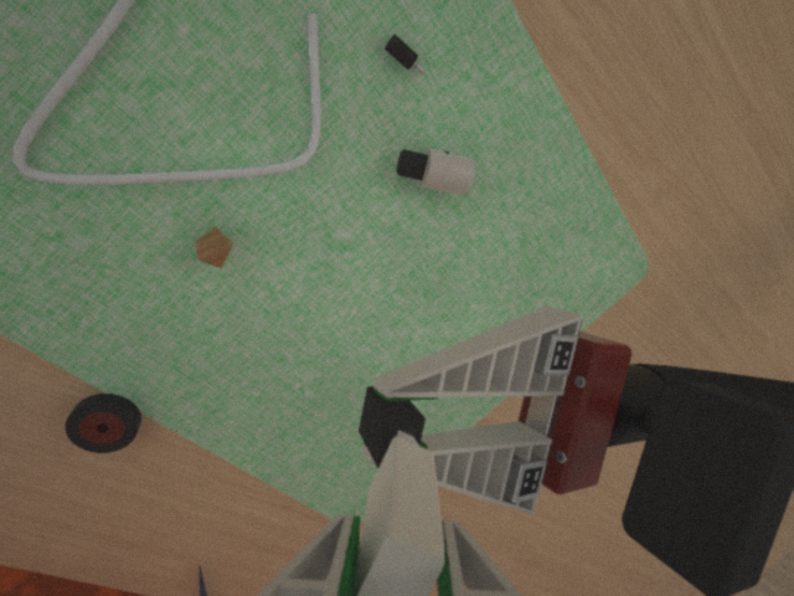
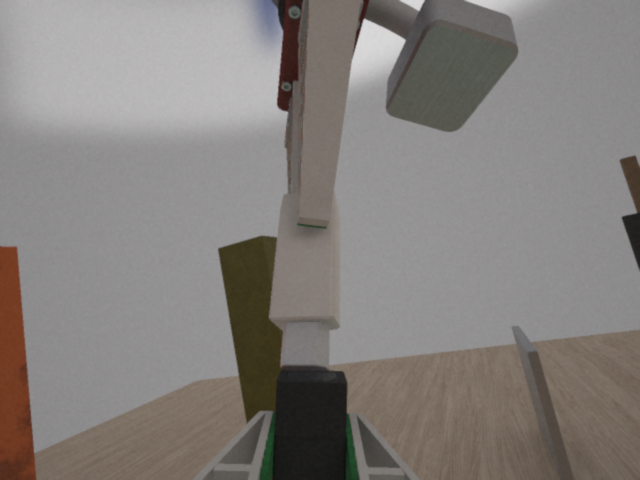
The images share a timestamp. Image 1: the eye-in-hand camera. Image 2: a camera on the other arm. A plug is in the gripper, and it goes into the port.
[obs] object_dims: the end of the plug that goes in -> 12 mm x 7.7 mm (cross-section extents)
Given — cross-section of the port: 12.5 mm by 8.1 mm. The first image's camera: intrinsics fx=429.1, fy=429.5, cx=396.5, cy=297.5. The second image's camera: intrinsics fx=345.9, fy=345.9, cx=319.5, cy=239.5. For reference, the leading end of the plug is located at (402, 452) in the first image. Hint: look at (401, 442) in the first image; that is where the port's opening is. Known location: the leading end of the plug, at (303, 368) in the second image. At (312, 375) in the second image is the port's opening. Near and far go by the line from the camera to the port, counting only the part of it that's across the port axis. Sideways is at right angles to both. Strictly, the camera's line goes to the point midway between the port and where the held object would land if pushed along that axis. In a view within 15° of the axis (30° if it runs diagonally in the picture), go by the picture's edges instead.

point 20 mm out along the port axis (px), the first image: (426, 479)
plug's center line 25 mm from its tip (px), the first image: (400, 500)
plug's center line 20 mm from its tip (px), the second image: (306, 294)
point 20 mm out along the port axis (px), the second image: (314, 297)
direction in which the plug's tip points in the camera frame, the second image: [-0.03, 0.87, -0.48]
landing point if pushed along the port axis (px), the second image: (303, 375)
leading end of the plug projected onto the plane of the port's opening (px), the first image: (400, 449)
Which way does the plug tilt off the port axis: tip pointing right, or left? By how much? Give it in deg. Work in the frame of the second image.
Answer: left, 1°
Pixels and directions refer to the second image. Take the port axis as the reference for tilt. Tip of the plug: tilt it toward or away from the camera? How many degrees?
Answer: Away, 21°
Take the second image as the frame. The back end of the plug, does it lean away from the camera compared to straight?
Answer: Yes
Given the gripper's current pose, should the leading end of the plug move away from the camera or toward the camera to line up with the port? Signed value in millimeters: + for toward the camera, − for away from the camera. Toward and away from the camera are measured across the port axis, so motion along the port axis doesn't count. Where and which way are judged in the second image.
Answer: 0
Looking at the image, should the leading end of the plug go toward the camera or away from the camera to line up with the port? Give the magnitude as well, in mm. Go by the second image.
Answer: 0 mm
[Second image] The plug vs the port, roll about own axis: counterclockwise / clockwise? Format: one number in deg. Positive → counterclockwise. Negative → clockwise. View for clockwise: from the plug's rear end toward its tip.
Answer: -13
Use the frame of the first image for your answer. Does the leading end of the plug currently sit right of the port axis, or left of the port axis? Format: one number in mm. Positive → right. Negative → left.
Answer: -2
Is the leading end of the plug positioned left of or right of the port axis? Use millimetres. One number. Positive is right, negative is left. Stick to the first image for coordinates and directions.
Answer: -2
